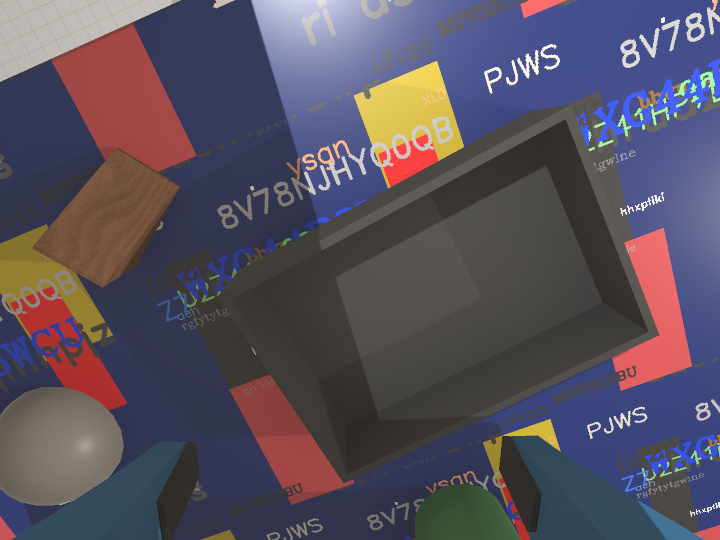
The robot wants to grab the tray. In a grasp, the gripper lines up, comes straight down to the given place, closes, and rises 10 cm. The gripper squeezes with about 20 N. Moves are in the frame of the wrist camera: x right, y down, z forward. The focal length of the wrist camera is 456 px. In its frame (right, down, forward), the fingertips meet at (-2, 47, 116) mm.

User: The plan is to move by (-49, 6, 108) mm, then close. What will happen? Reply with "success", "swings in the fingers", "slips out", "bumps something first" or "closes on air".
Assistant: success

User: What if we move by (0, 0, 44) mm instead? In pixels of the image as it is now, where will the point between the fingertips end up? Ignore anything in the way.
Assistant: (353, 404)

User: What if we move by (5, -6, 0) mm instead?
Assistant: (368, 433)

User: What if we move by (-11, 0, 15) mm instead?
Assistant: (313, 433)

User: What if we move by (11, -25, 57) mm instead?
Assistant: (382, 327)

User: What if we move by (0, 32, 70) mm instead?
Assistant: (355, 463)

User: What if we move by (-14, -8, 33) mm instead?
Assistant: (310, 389)

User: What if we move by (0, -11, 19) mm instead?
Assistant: (351, 392)

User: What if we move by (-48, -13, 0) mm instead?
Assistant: (161, 402)
